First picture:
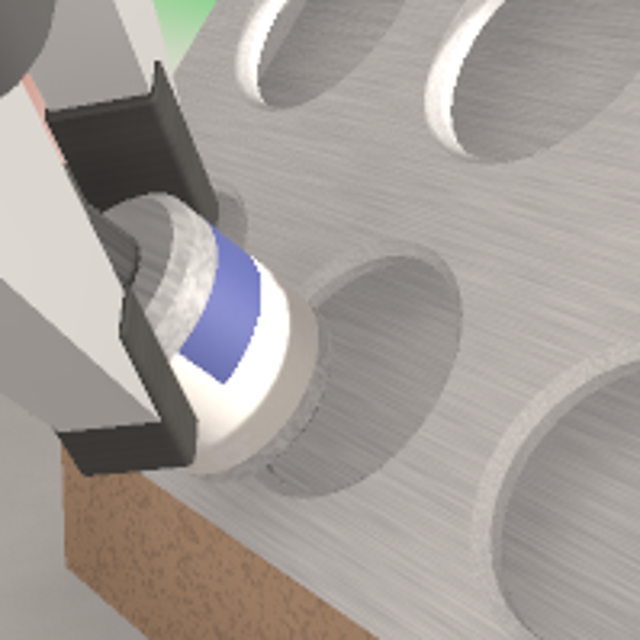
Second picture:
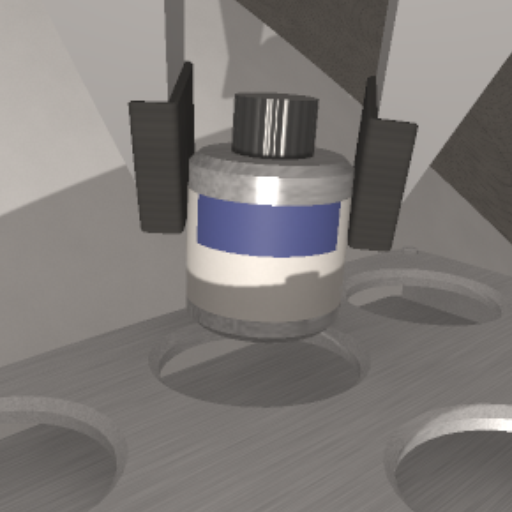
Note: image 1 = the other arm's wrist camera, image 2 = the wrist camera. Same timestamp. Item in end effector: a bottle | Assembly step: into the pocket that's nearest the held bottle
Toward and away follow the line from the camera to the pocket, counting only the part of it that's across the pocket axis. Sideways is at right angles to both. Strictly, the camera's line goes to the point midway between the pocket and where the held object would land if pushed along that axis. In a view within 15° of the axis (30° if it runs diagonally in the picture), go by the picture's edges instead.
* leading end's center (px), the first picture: (257, 395)
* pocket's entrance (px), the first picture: (342, 366)
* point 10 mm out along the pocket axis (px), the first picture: (301, 338)
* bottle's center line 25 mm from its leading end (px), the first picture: (153, 321)
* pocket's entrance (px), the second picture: (259, 355)
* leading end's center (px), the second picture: (262, 315)
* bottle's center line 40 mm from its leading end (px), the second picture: (273, 137)
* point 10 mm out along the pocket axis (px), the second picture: (260, 309)
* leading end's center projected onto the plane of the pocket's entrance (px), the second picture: (262, 327)
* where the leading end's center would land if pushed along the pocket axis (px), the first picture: (269, 403)
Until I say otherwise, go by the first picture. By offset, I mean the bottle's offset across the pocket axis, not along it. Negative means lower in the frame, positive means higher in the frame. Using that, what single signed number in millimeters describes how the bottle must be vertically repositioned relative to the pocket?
+11.6 mm
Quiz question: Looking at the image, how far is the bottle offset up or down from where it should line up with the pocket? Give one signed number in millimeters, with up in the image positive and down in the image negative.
-11.6 mm
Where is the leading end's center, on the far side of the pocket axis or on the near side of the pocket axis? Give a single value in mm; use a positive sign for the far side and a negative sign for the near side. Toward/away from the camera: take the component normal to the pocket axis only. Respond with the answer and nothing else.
10.3
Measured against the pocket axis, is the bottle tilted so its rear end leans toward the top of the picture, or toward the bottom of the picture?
up
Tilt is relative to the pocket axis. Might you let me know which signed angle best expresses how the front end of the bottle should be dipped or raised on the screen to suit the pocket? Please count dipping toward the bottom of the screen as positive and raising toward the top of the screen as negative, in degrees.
-2°
